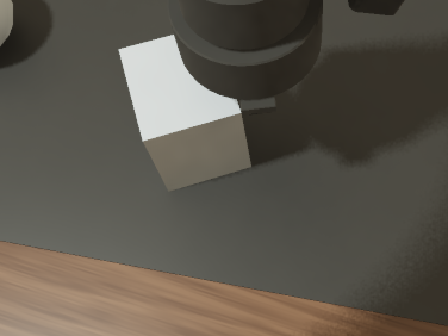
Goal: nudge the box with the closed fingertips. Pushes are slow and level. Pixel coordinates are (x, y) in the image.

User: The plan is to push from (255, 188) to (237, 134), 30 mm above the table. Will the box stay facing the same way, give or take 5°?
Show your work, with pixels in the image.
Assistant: In the image, it goes mostly up.
The center of mass is at (189, 111). Projected to the push's height, it's at (191, 118).
The push's line passes right of the center of mass.
Pushing up, right of the center of mass, turns it counterclockwise.
Answer: No
